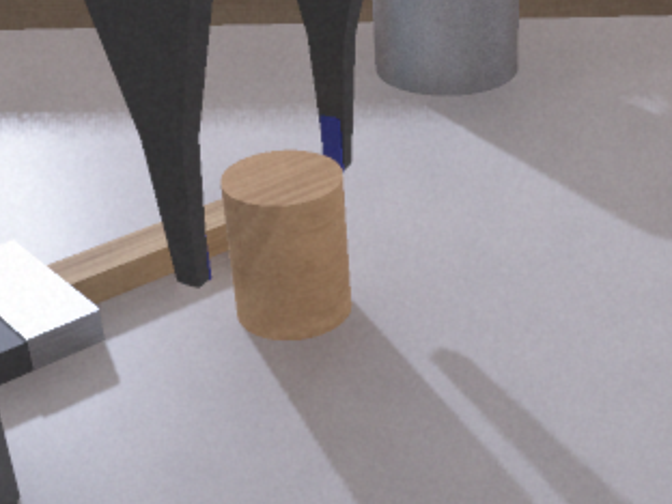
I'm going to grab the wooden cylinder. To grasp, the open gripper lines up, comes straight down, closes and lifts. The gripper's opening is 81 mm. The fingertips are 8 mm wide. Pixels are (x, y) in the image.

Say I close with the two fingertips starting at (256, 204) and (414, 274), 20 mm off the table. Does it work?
No
